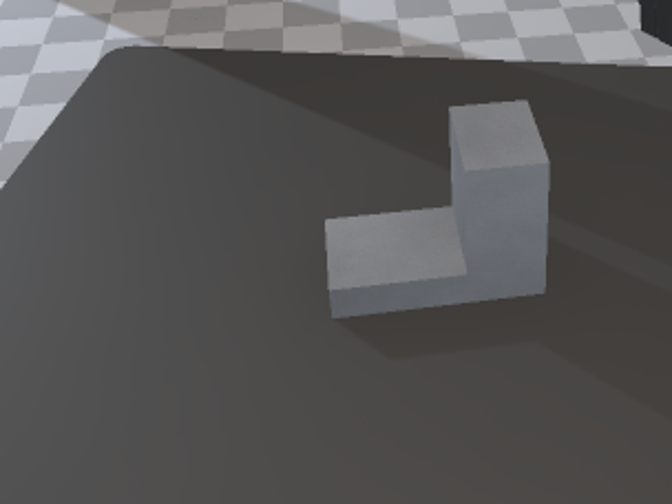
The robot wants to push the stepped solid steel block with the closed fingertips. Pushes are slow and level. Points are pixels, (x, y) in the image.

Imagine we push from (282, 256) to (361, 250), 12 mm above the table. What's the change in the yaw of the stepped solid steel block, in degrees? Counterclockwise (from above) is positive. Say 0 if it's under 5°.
0
